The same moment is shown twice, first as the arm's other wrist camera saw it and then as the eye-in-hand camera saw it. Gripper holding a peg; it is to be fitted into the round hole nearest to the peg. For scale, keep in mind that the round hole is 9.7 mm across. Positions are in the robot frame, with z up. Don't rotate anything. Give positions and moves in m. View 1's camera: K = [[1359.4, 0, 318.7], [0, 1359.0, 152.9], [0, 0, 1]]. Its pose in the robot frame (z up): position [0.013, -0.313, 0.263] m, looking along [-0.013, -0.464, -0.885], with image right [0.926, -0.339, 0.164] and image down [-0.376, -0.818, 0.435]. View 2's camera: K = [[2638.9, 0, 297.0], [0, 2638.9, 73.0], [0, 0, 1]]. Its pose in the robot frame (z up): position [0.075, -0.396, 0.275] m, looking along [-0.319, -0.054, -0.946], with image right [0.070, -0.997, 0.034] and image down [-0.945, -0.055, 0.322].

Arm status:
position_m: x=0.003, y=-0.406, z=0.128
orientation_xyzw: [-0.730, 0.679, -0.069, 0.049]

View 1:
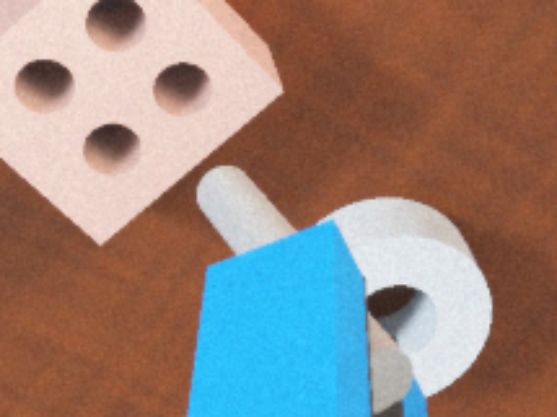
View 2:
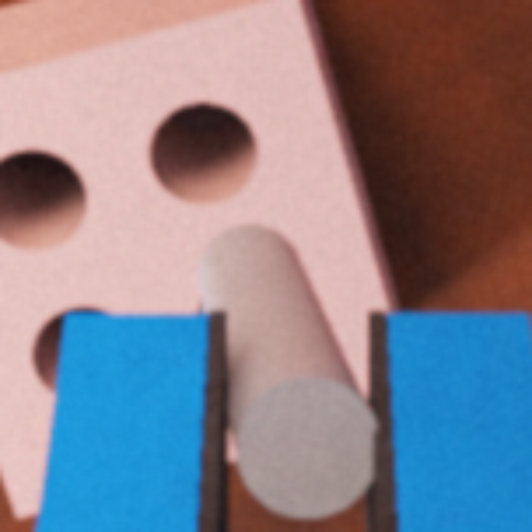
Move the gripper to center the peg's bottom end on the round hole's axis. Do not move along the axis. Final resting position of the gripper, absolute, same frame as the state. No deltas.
x=0.001, y=-0.403, z=0.128
